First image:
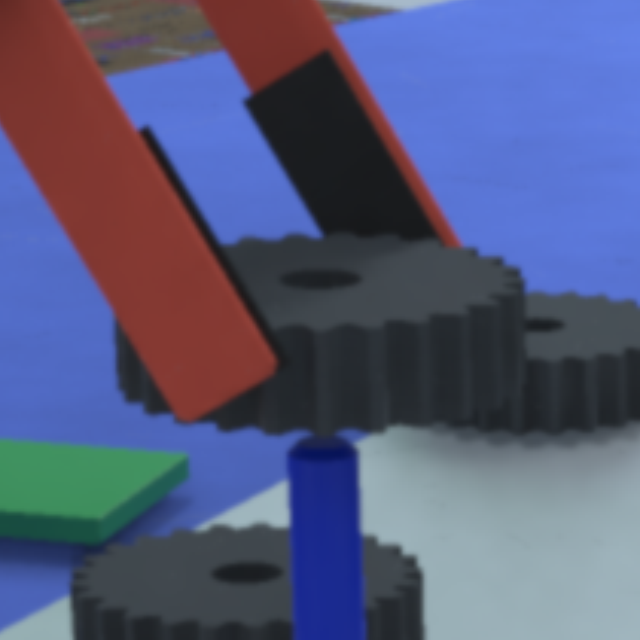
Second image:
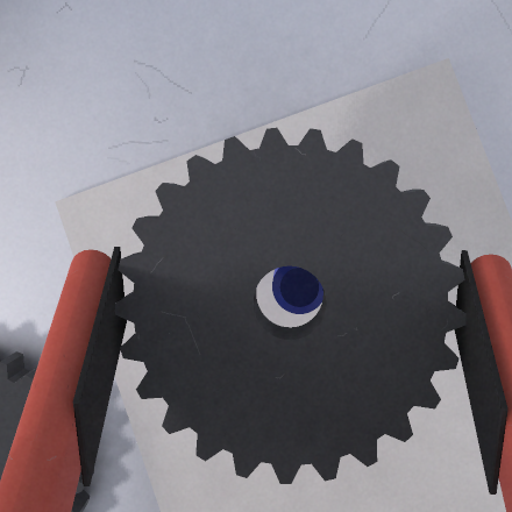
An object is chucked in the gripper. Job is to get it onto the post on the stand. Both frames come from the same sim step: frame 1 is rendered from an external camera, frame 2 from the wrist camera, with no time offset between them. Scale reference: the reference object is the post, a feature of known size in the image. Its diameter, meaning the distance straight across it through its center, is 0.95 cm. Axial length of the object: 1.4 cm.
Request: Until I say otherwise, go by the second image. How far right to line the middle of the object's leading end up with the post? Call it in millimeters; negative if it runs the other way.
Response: 2
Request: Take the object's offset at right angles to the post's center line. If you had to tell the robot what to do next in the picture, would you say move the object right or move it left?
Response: I'd say move it right.
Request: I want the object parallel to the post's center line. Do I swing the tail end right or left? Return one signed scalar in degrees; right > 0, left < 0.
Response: 0
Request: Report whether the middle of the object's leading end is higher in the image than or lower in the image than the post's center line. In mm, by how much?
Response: 0 mm
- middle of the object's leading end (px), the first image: (323, 382)
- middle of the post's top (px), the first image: (322, 441)
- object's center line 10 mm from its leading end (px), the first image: (321, 307)
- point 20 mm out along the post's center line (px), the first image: (316, 293)
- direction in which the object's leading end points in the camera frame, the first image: [-0.03, 0.93, 0.36]
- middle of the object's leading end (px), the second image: (289, 293)
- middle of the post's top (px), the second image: (299, 287)
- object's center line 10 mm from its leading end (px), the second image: (289, 300)
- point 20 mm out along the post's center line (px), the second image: (300, 300)
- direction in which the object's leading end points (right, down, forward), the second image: [0.03, 0.09, 1.00]
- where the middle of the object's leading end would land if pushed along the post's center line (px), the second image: (289, 288)
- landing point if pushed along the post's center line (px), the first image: (325, 438)
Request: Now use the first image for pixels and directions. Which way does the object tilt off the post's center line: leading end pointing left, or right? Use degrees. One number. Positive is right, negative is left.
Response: 0
